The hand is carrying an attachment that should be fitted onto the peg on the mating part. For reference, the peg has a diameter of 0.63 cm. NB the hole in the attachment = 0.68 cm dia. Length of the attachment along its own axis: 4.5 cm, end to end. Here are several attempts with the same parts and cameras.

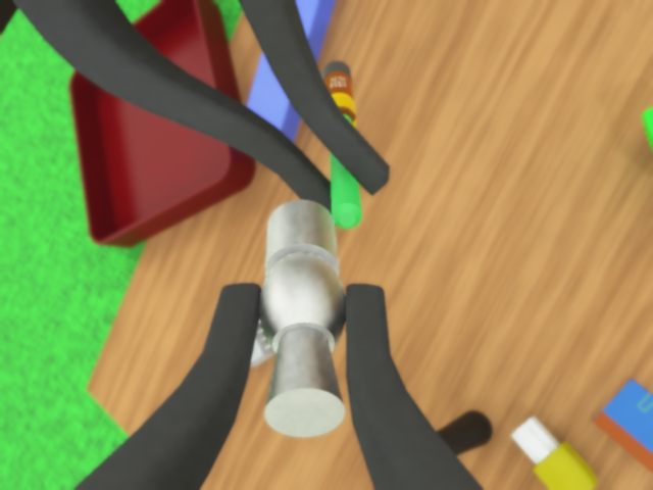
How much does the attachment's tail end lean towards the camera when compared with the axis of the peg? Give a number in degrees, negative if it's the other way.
-3
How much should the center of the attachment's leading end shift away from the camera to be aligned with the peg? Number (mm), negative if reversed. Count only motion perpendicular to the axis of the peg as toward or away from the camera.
-1.2

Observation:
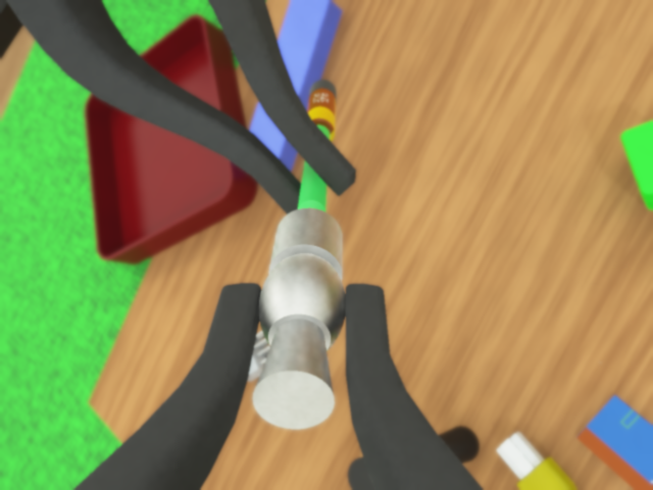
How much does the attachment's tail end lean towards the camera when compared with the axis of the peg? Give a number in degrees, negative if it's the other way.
0
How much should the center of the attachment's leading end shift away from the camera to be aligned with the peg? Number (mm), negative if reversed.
0.0

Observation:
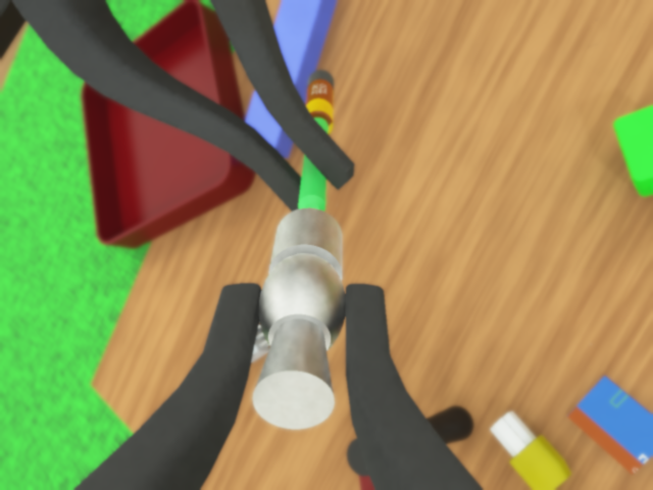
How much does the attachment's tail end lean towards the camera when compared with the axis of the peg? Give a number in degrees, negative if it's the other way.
2
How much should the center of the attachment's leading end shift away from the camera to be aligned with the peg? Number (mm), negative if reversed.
1.6

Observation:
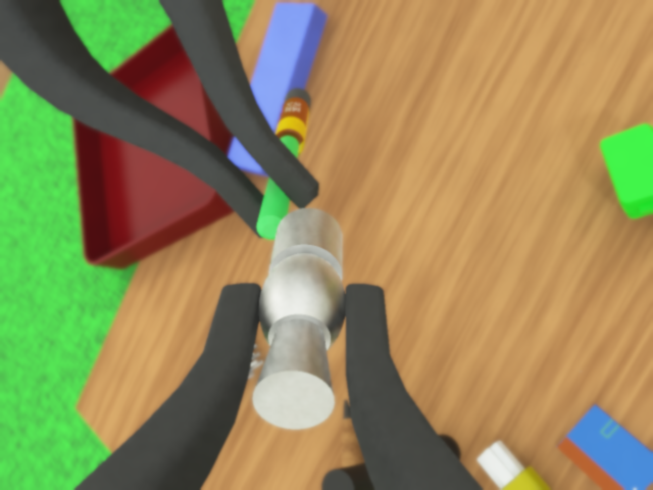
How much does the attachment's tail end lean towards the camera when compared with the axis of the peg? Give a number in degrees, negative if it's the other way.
0
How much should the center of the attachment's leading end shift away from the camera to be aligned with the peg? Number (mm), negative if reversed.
3.5

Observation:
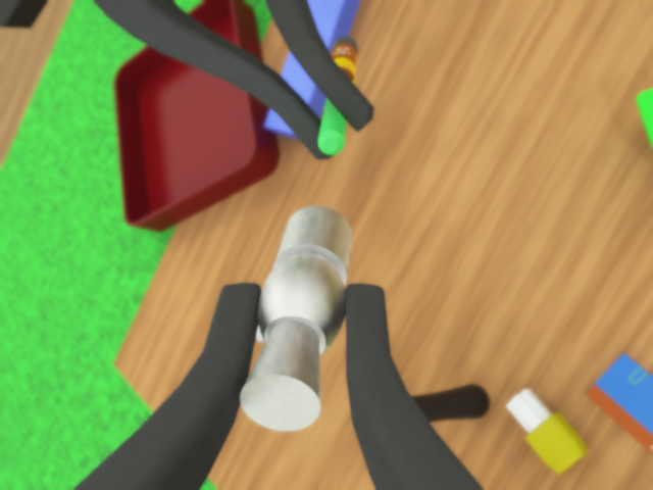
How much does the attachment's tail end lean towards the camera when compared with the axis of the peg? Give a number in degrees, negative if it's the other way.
-1
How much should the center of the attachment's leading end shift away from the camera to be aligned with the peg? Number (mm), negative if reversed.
-8.9

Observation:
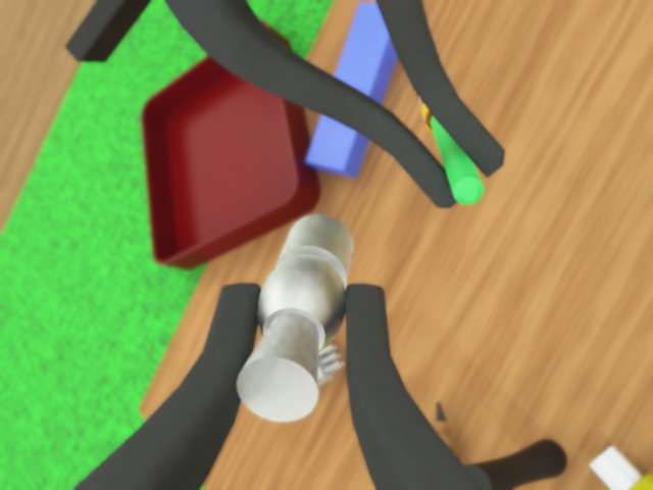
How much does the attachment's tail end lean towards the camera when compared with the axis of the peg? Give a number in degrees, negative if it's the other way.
3
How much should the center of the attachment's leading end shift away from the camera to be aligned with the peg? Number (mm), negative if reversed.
-4.5

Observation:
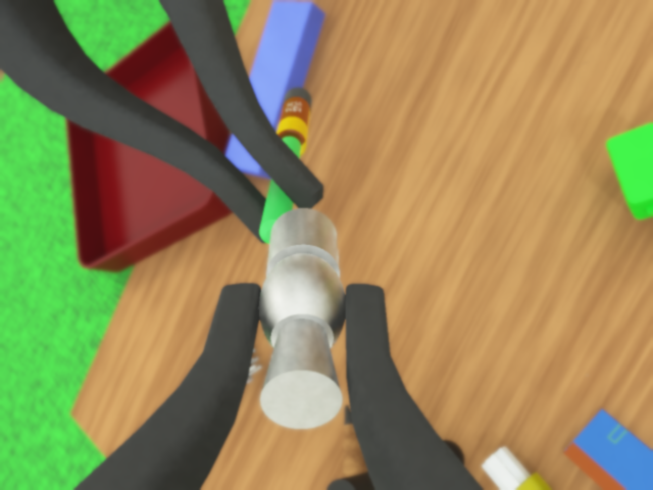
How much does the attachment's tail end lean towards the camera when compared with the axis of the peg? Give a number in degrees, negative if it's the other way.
0
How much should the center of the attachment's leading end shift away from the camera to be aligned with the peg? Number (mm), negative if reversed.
1.0

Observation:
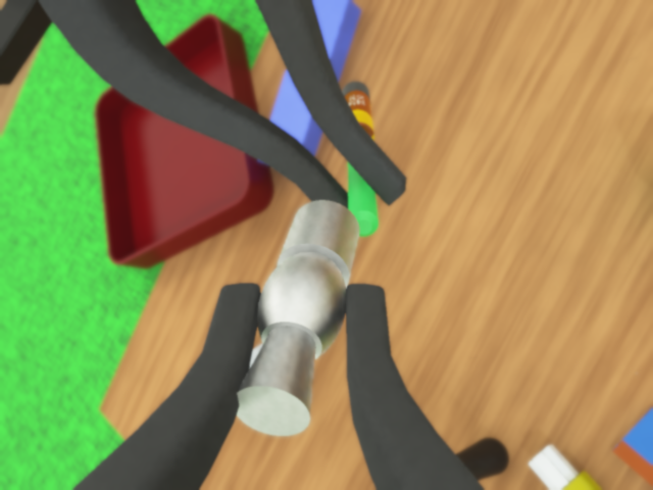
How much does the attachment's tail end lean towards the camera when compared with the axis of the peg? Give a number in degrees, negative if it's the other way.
-7
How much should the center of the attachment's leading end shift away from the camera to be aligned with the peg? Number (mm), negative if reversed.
0.9
